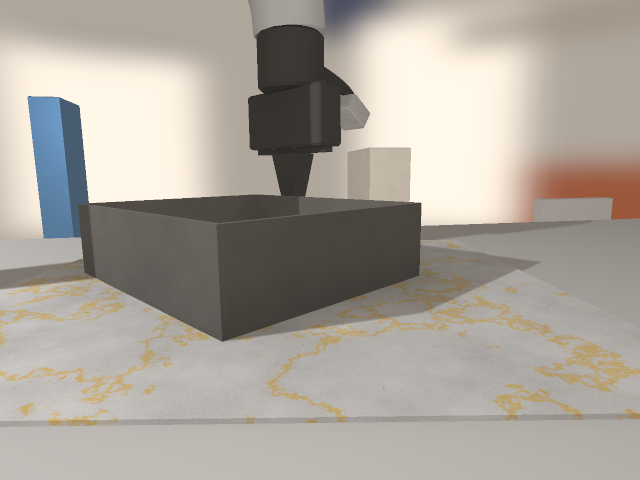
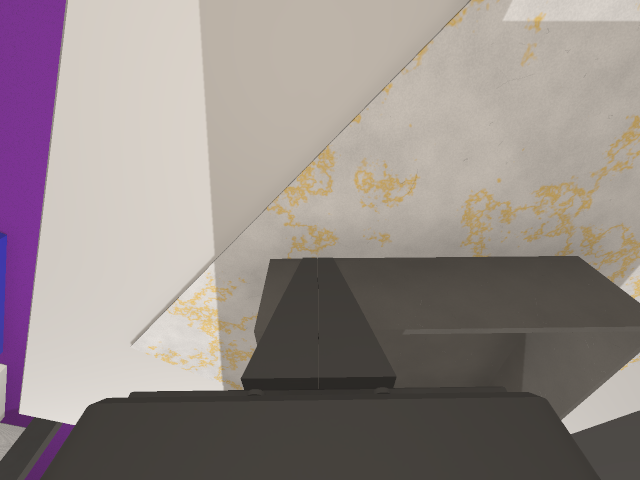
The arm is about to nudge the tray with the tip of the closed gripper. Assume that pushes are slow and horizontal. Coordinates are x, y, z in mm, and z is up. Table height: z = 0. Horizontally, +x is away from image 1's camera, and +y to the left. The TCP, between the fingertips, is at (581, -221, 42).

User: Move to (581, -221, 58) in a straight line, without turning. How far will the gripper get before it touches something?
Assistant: All the way
